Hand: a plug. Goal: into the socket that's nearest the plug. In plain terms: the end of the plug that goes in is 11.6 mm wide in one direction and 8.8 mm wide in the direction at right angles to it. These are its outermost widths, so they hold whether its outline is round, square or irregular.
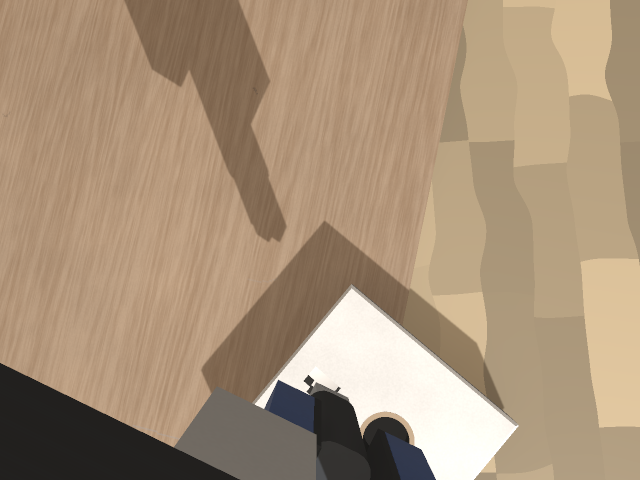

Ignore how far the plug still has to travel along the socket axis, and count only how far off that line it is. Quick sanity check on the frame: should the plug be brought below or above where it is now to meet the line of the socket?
Above

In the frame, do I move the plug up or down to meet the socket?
up

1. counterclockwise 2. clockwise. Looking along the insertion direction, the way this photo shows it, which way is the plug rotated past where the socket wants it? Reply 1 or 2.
1

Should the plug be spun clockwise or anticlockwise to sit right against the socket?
clockwise

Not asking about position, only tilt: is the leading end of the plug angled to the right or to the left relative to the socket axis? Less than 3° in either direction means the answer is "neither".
left

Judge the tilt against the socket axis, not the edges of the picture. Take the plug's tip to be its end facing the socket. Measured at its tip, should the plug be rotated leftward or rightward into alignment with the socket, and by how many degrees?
Rightward, 7°

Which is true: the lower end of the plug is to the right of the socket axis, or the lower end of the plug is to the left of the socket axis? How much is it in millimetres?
right, 4 mm

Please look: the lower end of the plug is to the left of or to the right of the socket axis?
right

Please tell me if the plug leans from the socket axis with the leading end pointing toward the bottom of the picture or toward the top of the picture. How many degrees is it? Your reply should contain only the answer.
up, 5°

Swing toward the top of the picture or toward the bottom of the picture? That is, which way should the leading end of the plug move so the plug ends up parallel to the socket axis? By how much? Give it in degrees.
down, 5°

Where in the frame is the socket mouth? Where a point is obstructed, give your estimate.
[322, 384]

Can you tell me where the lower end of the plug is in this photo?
[327, 398]

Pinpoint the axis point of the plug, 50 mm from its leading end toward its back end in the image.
[335, 459]

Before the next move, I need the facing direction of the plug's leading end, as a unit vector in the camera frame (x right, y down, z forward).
[-0.02, 0.00, 1.00]

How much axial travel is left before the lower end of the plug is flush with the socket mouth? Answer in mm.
Unclear from nearly end-on: roughly 11 to 33 mm. A side view would help.

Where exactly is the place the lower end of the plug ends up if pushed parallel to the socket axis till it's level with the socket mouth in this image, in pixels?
[332, 386]

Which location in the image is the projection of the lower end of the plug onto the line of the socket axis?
[315, 396]
